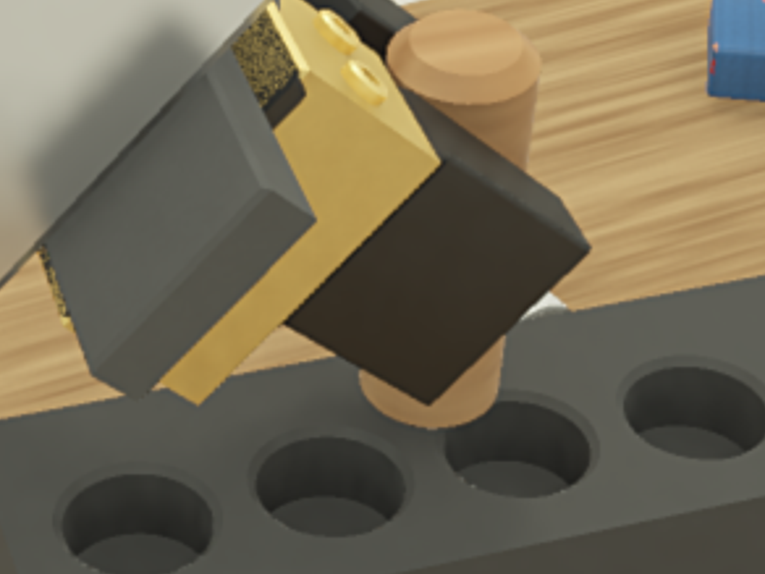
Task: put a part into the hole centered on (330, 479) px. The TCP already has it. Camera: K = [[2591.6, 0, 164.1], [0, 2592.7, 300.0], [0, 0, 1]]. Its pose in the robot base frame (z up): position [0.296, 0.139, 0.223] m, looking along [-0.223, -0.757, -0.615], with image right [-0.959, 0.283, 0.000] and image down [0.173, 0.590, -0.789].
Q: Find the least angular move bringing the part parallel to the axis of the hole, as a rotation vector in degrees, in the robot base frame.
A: [3, 0, 0]
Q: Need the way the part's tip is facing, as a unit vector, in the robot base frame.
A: [0.00, -0.05, -1.00]
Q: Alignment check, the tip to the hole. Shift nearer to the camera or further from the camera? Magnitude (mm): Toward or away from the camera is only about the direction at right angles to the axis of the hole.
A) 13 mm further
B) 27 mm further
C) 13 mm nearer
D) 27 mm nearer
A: C
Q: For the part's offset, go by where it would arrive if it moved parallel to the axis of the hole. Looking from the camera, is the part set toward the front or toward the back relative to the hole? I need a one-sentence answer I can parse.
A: It is set toward the back.
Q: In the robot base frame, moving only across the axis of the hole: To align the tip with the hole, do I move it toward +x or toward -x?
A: +x
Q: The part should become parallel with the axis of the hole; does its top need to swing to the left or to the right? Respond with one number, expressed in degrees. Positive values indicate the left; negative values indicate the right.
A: 1
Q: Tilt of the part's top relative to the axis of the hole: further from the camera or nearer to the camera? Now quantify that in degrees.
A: Nearer, 3 degrees
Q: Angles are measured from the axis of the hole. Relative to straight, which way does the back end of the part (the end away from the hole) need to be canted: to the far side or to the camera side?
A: Far side
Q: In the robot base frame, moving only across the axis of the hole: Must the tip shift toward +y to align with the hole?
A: Yes
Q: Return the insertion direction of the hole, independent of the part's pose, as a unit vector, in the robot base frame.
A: [0.00, 0.00, -1.00]
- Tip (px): (427, 393)
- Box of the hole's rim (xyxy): [256, 430, 406, 530]
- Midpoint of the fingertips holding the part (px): (451, 228)
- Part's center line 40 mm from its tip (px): (459, 96)
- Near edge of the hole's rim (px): (326, 530)
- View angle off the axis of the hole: 48 degrees
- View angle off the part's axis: 48 degrees
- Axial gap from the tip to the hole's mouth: 2 mm
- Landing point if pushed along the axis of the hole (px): (426, 404)
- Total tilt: 3 degrees
